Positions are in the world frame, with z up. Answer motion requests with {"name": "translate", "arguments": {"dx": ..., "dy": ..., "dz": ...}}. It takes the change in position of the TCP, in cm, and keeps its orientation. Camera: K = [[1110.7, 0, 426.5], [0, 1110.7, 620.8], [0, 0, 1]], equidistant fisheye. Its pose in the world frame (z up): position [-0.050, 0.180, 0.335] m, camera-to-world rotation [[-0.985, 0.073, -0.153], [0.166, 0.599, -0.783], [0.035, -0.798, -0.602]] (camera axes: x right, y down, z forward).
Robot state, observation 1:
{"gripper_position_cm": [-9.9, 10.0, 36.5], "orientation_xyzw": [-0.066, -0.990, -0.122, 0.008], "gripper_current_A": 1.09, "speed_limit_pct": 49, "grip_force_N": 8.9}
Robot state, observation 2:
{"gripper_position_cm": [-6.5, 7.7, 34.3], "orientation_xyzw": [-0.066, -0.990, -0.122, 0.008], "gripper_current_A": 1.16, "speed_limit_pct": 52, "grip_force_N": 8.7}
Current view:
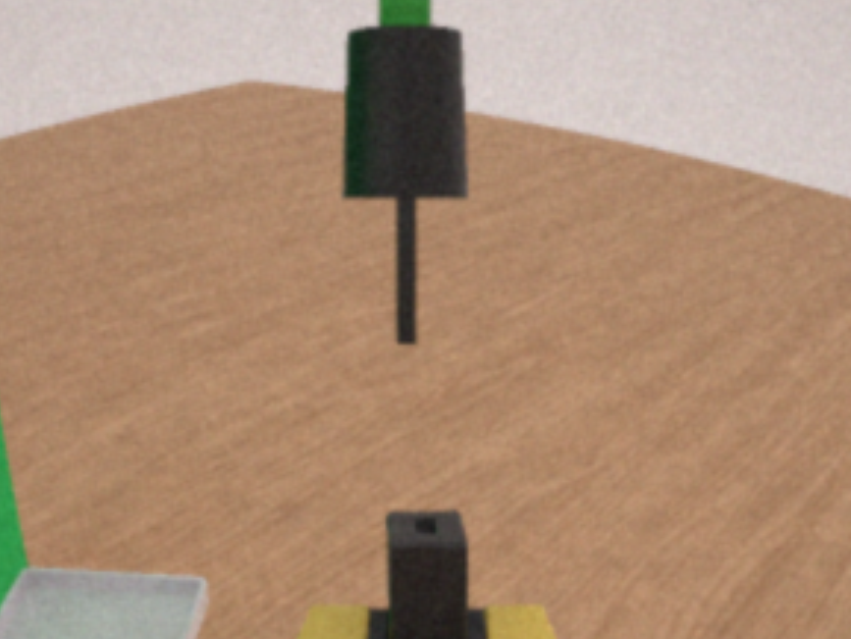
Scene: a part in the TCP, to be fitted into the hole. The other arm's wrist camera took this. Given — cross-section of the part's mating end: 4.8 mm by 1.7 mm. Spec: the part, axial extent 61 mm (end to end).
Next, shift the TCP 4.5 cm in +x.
{"name": "translate", "arguments": {"dx": 4.5, "dy": 0.0, "dz": 0.0}}

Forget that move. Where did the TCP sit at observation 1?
[-9.9, 10.0, 36.5]

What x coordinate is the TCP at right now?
-6.5
